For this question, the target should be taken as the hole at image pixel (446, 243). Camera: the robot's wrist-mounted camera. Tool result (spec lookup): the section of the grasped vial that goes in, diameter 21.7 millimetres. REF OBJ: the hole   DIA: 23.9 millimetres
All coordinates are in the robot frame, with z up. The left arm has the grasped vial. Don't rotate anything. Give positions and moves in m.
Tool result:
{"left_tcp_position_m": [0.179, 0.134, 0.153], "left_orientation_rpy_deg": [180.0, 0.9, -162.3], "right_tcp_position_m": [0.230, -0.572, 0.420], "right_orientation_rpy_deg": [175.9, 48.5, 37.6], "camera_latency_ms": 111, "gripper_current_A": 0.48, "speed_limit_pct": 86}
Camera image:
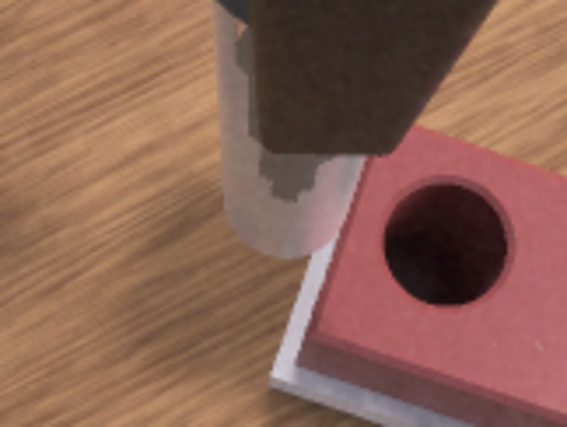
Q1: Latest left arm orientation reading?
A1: [180.0, 0.9, -162.3]

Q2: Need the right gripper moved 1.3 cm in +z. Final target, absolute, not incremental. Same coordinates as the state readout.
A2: [0.230, -0.572, 0.433]
